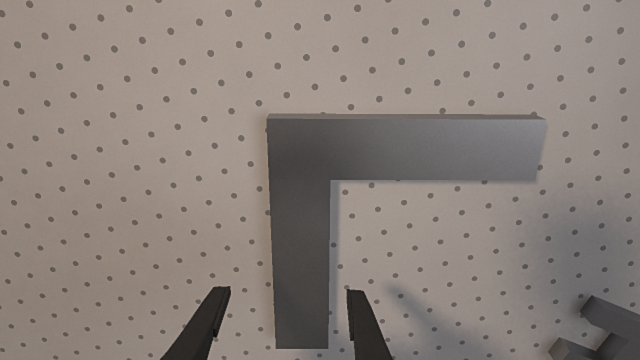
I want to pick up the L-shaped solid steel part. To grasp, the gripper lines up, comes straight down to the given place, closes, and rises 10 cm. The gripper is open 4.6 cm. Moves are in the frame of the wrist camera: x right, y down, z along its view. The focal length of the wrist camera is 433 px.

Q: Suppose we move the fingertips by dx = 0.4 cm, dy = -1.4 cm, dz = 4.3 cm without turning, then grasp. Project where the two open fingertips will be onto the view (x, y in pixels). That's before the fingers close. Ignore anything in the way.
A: [256, 239] and [349, 242]

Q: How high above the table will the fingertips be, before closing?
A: 0.4 cm

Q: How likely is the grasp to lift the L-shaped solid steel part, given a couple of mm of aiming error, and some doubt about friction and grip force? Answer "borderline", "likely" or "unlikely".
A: likely

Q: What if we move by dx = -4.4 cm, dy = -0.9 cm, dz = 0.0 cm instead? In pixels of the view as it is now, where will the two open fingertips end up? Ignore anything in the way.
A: [119, 266] and [235, 269]

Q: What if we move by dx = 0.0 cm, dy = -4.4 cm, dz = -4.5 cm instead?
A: [199, 177] and [355, 182]

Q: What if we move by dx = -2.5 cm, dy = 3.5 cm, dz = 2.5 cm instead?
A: [188, 353] and [289, 355]

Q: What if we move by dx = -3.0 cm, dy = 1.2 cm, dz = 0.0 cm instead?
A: [156, 319] and [271, 322]

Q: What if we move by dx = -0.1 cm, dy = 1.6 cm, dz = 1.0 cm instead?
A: [234, 322] and [343, 325]

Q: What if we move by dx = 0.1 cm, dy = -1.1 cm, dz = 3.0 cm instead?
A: [247, 250] and [345, 252]

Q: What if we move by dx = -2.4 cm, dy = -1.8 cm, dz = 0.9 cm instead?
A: [178, 242] and [288, 245]

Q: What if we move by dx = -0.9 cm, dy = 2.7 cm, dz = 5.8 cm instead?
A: [235, 313] and [321, 315]
